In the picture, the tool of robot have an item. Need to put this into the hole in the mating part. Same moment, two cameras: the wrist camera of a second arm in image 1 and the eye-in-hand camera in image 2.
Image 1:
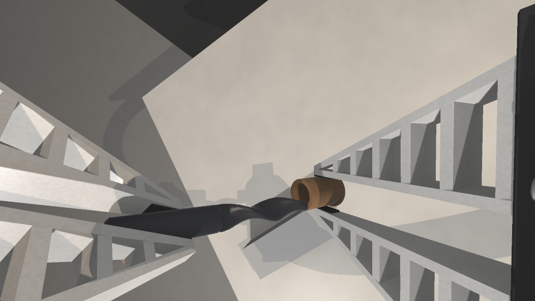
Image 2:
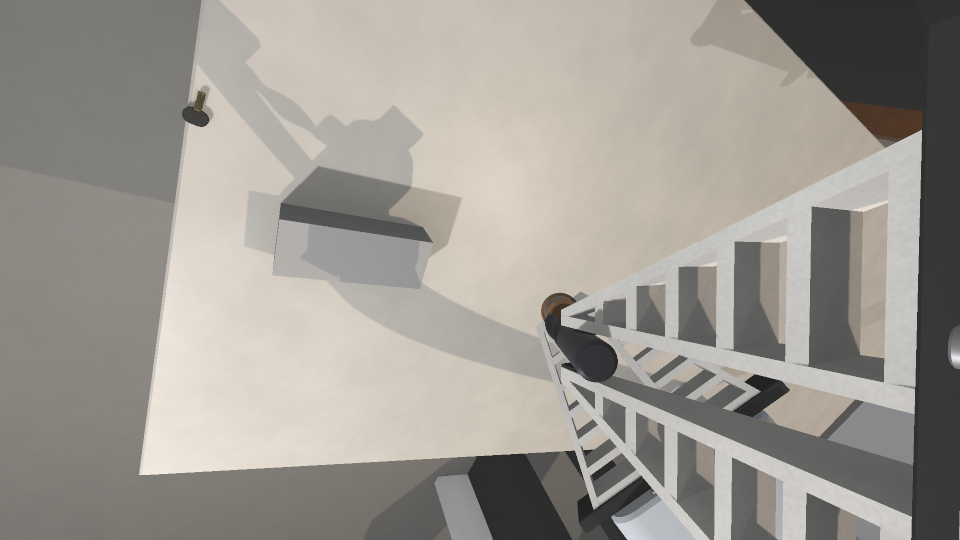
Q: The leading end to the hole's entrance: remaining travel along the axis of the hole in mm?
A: 0.3 mm
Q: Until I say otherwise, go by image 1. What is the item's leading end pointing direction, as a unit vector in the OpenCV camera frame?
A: [0.82, 0.01, 0.57]
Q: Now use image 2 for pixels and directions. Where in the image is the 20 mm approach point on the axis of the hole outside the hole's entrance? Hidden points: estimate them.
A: (569, 323)
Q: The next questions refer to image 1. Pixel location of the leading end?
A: (300, 205)
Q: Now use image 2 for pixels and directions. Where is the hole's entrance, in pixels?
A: (564, 317)
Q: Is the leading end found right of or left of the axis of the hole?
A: left
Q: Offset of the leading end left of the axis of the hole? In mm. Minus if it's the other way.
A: +4.4
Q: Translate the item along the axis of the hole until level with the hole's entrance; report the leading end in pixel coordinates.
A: (555, 323)
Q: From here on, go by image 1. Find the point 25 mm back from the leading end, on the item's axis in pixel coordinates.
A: (261, 211)
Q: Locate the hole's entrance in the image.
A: (300, 194)
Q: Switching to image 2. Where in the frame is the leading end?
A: (555, 324)
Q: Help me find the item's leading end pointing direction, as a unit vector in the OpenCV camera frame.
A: [0.07, 0.00, 1.00]
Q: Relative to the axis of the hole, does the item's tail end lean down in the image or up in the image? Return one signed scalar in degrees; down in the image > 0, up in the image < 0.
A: -2
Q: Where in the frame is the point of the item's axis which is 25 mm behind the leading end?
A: (563, 331)
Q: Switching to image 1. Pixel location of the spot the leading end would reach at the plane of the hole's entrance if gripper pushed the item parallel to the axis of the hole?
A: (300, 205)
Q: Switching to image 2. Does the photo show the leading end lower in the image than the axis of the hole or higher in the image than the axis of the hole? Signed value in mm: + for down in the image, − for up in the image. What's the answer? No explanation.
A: +3.4
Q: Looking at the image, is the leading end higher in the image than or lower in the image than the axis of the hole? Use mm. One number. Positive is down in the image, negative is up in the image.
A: +3.4
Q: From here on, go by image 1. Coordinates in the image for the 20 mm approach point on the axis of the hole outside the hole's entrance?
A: (270, 200)
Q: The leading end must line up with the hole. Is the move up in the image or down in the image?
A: up
